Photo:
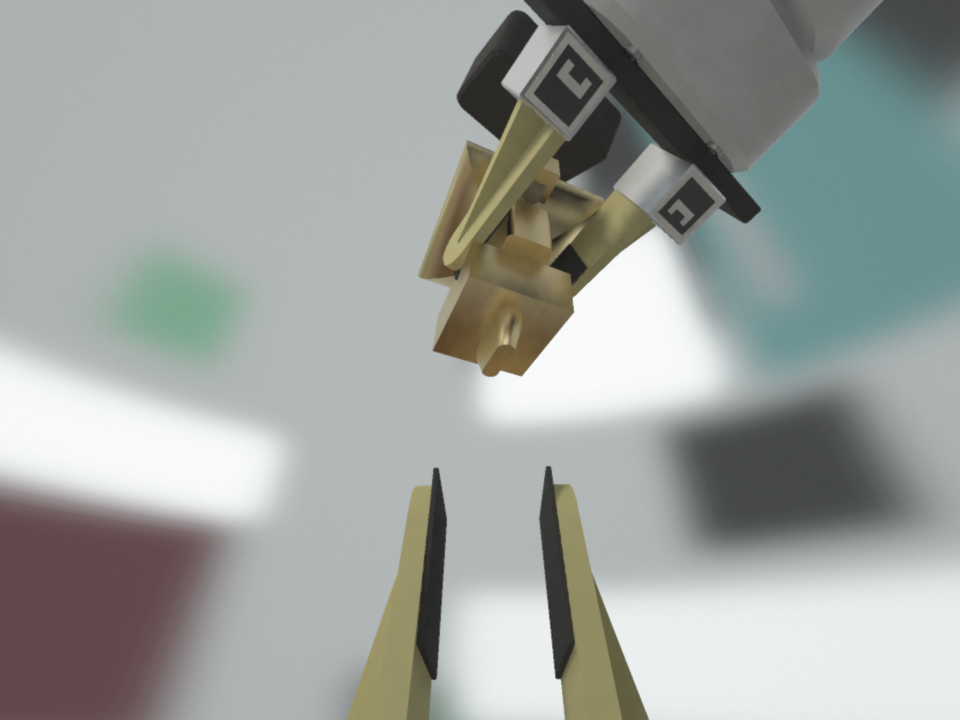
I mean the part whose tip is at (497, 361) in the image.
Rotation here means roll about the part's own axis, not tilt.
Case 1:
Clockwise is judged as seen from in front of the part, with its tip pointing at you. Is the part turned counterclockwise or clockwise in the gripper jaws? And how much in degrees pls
Counterclockwise, 16°
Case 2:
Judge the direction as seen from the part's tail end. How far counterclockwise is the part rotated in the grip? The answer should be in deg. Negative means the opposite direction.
-16
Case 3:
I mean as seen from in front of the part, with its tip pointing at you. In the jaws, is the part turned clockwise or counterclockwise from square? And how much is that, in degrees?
Counterclockwise, 16°
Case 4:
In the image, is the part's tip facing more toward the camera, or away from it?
Toward
